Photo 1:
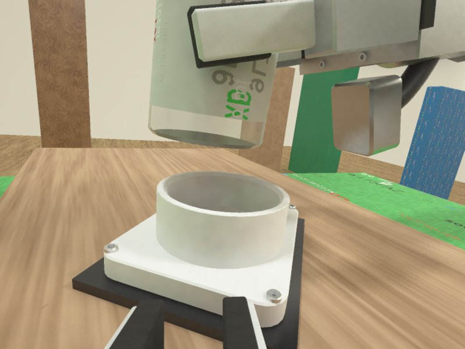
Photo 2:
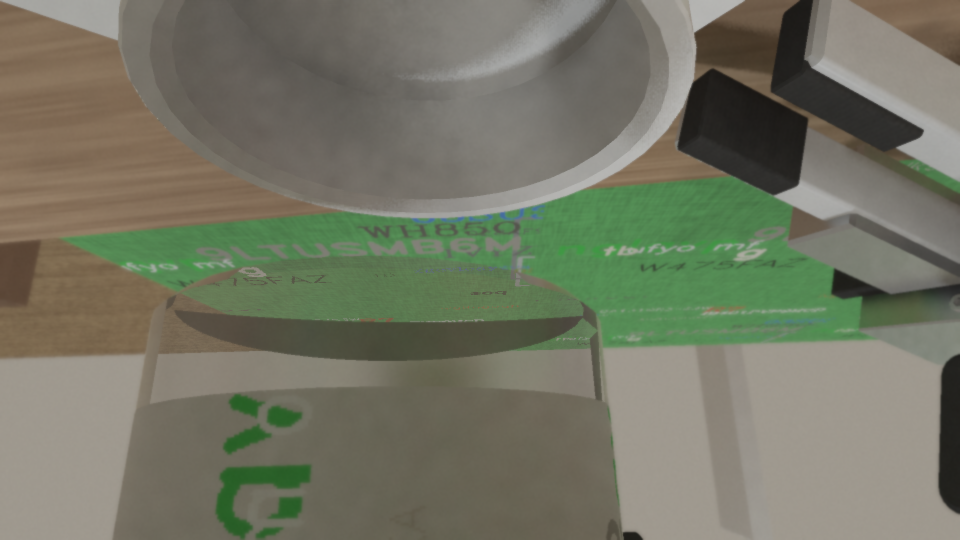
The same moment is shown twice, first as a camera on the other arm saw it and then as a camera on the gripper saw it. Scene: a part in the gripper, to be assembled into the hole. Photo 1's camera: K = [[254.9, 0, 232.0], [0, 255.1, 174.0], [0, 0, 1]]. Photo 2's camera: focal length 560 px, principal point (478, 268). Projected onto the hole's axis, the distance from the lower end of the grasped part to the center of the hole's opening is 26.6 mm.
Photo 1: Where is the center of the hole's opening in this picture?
(224, 187)
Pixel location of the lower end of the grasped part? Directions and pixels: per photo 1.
(206, 137)
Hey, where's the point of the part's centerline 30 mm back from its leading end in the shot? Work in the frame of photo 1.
(213, 79)
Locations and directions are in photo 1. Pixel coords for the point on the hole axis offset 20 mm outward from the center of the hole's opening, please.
(227, 152)
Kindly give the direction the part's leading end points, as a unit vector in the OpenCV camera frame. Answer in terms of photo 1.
[-0.15, 0.96, 0.24]
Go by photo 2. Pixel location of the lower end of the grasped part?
(389, 325)
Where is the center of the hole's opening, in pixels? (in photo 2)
(421, 121)
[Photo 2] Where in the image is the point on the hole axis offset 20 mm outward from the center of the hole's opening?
(420, 257)
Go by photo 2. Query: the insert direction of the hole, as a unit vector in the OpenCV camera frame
[-0.03, -0.96, 0.29]
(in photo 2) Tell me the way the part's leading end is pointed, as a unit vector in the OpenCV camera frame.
[-0.03, -0.94, 0.34]
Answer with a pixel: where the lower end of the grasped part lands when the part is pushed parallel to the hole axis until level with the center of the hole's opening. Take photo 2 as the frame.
(392, 160)
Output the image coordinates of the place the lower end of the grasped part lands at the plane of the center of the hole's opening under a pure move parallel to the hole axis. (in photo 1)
(202, 185)
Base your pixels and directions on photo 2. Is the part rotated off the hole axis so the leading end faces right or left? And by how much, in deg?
0°
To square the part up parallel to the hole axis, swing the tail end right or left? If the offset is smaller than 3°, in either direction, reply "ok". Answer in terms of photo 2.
ok
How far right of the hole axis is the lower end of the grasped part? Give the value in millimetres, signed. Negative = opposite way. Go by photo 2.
-4.2
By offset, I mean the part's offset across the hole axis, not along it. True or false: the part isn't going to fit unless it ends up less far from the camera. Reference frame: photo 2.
True
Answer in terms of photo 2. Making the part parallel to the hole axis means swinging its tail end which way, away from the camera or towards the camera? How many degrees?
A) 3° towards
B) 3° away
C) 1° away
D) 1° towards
B
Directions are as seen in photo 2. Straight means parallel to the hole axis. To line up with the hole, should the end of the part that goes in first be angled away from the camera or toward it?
toward
